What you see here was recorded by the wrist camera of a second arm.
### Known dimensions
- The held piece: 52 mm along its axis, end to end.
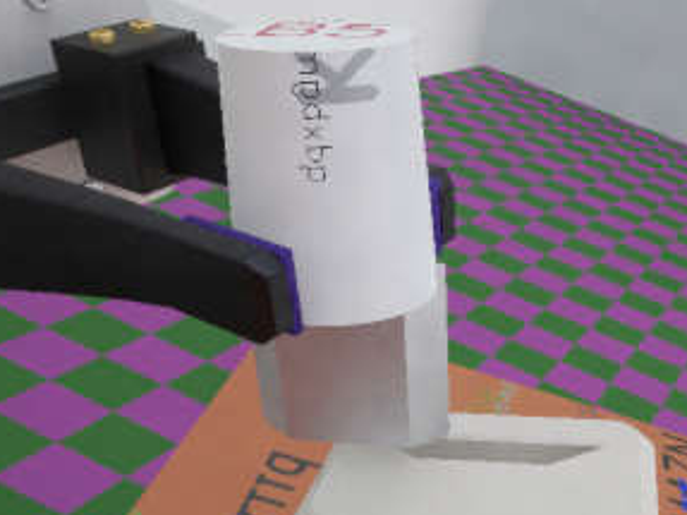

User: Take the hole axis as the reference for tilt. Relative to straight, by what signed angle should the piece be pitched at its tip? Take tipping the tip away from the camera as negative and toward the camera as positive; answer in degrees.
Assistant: +3°
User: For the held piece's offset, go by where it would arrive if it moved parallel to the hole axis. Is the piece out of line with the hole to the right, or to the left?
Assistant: left
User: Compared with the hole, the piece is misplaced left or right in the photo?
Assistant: Left
